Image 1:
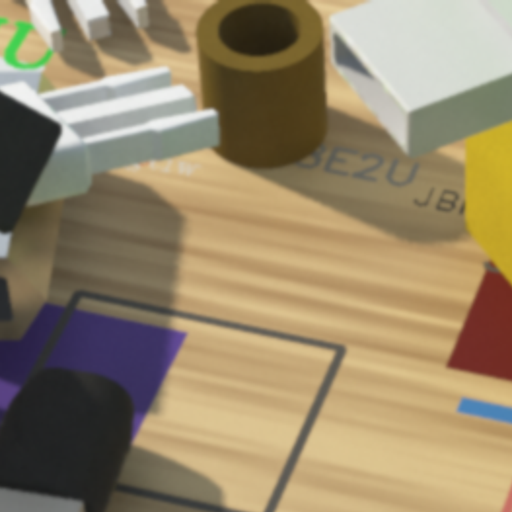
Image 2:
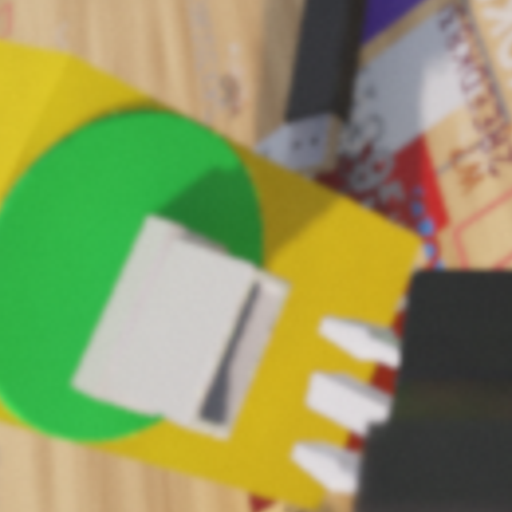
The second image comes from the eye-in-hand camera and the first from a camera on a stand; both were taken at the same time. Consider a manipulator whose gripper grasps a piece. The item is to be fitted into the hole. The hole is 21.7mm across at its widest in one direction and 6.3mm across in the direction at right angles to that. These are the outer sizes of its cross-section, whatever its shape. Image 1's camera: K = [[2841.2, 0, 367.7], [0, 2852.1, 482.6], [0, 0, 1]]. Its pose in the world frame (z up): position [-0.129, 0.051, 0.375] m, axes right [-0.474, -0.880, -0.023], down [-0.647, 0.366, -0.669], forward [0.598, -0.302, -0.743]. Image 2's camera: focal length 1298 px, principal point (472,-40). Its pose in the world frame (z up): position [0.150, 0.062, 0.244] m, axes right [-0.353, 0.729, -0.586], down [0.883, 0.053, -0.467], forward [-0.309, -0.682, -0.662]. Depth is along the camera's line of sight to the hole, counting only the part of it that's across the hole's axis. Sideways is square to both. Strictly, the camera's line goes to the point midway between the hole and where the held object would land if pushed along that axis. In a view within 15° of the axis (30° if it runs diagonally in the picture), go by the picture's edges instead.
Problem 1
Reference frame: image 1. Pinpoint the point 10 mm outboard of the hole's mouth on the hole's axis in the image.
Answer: (307,109)
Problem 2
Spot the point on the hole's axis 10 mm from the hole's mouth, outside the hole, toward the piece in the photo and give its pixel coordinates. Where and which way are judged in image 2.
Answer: (282,370)
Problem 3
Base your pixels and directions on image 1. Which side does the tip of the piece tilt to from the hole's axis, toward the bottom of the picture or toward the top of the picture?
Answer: down
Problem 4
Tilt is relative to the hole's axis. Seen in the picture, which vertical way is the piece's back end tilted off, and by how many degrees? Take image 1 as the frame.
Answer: Up, 7°
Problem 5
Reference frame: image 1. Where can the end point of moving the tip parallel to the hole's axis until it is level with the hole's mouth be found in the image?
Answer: (367,41)
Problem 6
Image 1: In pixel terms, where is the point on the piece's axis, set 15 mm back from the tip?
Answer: (92,127)
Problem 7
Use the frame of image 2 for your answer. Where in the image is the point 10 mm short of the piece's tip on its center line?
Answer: (367,410)
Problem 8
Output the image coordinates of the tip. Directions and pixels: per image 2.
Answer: (323,388)
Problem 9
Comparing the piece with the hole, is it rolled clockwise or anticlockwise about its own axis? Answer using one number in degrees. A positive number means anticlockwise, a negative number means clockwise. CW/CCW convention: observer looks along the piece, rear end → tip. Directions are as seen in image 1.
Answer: +14
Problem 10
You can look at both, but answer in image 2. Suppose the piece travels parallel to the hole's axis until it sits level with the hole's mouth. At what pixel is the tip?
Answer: (200,335)
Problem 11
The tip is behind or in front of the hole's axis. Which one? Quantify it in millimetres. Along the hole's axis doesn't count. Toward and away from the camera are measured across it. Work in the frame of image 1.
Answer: in front, 6.0 mm
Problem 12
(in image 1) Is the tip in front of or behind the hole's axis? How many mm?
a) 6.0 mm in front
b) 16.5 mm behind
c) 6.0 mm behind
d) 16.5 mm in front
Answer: a
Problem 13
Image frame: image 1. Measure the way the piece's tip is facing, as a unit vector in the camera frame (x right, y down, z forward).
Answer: [0.89, -0.25, 0.37]
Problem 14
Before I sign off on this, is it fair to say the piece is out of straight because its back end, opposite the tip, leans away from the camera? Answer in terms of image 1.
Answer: No
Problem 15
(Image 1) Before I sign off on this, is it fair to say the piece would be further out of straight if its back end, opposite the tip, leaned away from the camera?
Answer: No
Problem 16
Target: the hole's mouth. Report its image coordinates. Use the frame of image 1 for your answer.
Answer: (368,87)
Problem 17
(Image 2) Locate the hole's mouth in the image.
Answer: (240,352)
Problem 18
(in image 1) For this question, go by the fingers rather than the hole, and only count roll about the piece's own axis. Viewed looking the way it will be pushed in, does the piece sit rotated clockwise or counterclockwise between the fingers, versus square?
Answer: clockwise
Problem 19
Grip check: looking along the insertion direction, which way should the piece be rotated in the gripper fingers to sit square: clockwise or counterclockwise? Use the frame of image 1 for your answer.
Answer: Counterclockwise
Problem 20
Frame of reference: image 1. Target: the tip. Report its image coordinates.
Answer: (192,105)
